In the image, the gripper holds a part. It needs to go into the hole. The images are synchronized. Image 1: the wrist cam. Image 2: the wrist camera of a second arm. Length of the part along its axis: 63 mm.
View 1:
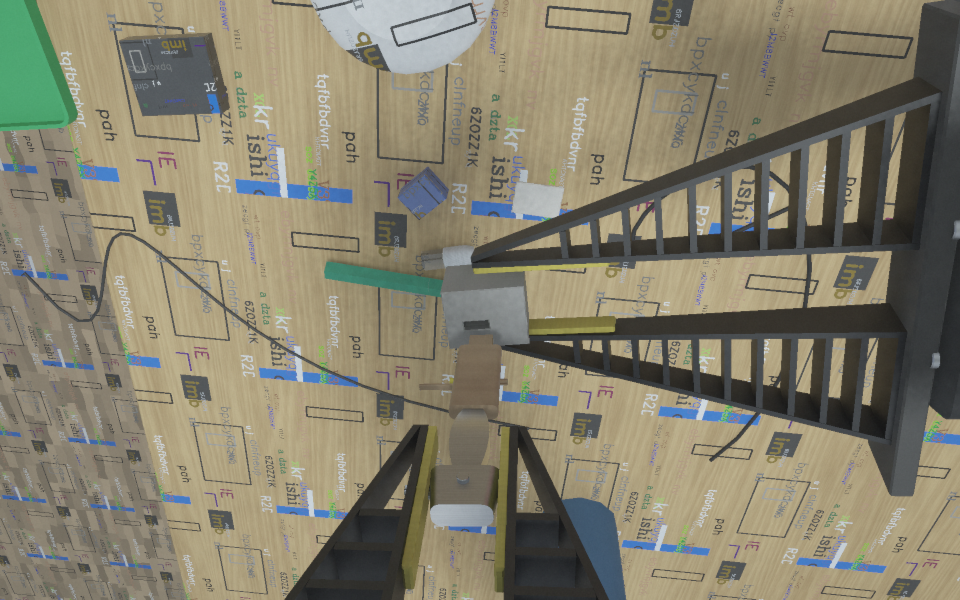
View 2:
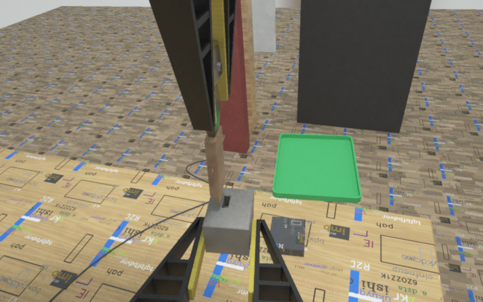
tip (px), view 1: [481, 337]
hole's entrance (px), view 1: [476, 325]
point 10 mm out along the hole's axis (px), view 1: [473, 345]
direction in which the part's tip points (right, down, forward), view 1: [0.06, -0.48, 0.87]
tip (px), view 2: [218, 199]
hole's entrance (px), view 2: [226, 201]
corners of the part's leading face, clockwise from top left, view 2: [218, 193], [222, 194], [219, 205], [214, 204]
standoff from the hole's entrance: 2.2 mm
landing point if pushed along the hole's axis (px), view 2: [219, 203]
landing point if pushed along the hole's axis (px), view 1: [482, 333]
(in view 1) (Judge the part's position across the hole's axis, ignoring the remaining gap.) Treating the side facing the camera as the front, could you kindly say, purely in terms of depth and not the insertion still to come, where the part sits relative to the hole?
Behind it
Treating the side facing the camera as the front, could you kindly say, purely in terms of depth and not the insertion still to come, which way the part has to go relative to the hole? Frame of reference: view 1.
Toward the front
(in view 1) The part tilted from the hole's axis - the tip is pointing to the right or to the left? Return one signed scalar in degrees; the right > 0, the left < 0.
0.3
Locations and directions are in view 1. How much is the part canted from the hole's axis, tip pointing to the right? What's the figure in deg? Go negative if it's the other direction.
0.3
